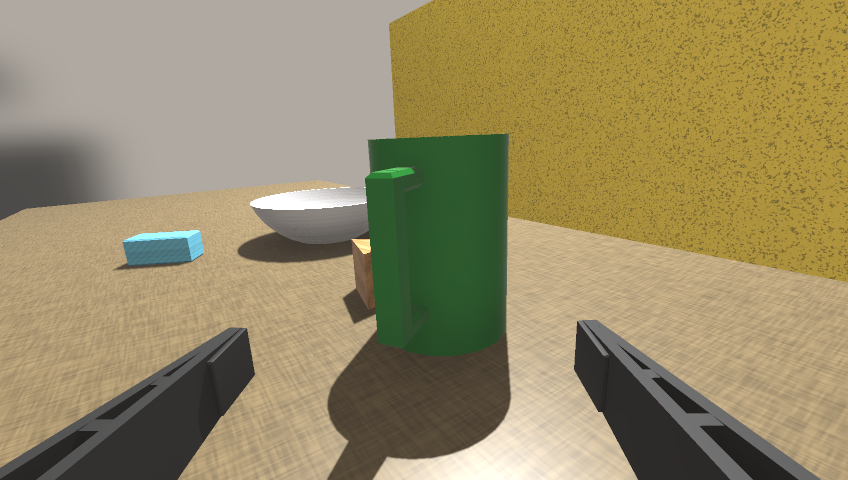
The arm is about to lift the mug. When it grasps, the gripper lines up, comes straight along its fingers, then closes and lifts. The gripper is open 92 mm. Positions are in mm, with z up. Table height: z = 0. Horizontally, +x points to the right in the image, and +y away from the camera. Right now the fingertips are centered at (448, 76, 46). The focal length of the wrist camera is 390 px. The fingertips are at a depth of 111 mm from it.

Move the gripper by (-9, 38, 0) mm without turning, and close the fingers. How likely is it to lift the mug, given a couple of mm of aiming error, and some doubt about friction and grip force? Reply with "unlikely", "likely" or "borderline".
unlikely

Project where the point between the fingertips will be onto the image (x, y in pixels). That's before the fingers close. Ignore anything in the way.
(389, 297)

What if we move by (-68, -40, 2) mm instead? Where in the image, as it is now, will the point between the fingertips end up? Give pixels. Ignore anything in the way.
(35, 466)

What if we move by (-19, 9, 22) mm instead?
(342, 266)

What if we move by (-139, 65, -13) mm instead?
(113, 311)

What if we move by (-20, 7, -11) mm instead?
(347, 369)

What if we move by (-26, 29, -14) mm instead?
(343, 343)

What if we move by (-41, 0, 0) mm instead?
(265, 353)

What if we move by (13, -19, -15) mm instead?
(465, 440)

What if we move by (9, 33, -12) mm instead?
(438, 328)
